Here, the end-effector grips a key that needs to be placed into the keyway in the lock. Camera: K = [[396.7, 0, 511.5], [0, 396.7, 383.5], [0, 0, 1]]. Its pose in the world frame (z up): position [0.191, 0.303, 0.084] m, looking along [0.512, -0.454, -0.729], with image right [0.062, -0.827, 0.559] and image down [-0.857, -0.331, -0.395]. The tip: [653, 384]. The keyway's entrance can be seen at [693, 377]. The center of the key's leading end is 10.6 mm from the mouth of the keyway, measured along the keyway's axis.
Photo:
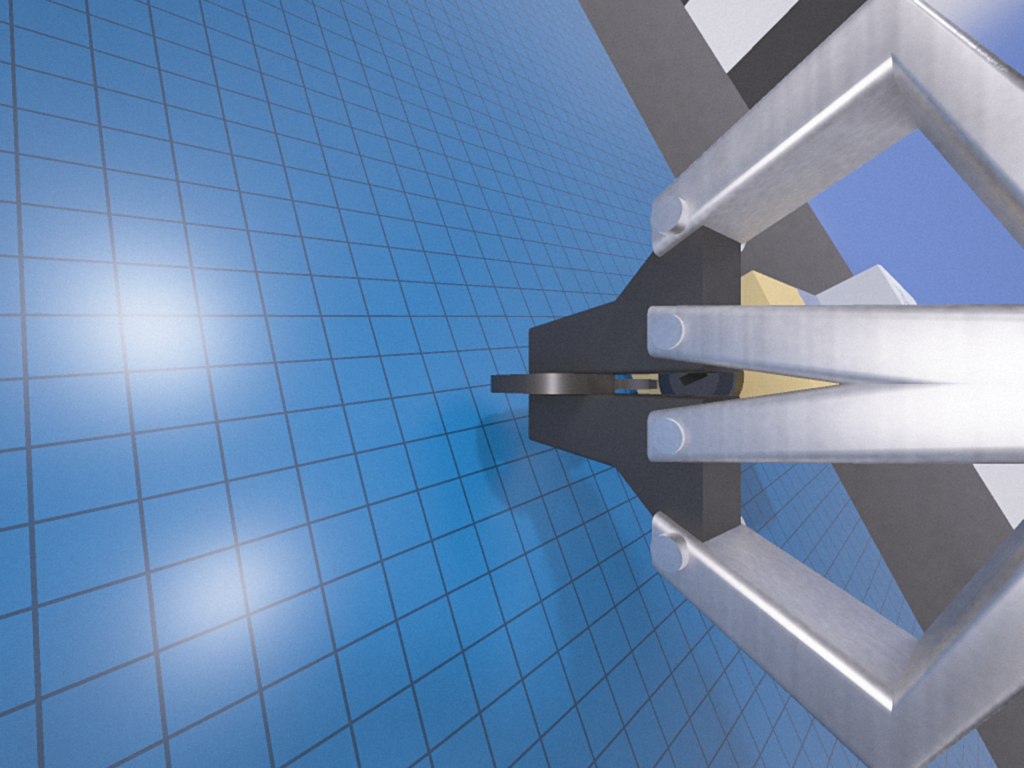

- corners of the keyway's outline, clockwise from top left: [679, 378], [703, 366], [708, 375], [682, 387]
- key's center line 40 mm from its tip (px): [526, 383]
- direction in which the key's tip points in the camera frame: [0.79, 0.00, 0.61]
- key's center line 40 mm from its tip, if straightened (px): [526, 383]
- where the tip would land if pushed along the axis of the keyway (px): [677, 384]
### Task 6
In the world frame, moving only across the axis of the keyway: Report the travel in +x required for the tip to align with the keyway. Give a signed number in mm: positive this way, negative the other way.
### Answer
0.0
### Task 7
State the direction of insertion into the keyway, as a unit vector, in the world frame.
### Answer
[0.36, -0.93, 0.00]
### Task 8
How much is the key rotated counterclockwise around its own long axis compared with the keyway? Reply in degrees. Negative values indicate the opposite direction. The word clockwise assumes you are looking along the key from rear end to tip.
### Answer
-23
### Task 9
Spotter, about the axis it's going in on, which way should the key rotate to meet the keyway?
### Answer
Counterclockwise
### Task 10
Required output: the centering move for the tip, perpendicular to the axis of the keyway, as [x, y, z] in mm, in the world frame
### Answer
[0.0, 0.0, 4.6]
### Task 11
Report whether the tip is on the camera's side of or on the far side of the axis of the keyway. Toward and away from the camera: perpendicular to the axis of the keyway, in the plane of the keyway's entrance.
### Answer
far side
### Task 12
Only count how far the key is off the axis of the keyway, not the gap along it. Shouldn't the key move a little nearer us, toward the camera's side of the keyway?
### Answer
Yes
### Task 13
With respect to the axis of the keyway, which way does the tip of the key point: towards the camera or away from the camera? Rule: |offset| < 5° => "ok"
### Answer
ok
